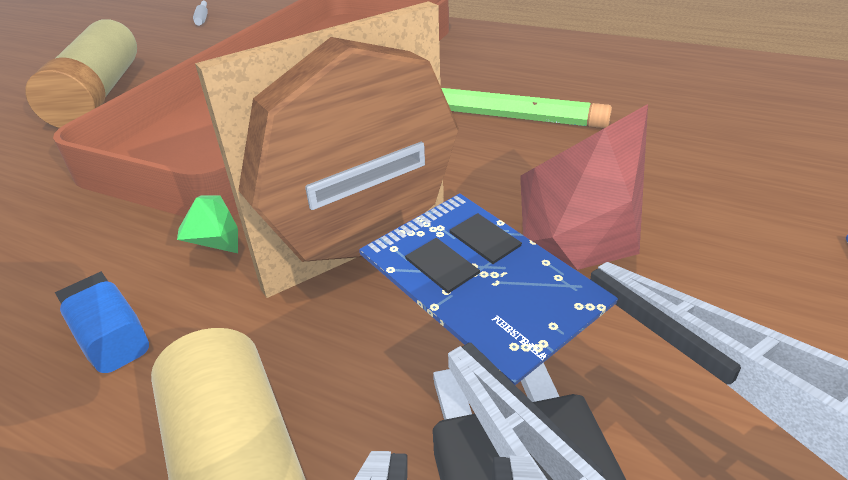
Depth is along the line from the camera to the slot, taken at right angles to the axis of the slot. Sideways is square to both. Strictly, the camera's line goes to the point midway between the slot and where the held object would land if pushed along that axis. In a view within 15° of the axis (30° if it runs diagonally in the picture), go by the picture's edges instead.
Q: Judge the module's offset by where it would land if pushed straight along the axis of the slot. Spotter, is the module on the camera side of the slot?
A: Yes
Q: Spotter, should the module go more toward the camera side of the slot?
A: No
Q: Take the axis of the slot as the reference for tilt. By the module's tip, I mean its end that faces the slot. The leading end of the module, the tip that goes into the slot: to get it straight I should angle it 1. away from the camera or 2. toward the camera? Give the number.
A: 1
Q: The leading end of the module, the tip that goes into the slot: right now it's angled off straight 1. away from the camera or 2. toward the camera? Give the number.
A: 2
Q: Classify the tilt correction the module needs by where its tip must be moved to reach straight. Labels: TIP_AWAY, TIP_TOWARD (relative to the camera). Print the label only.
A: TIP_AWAY
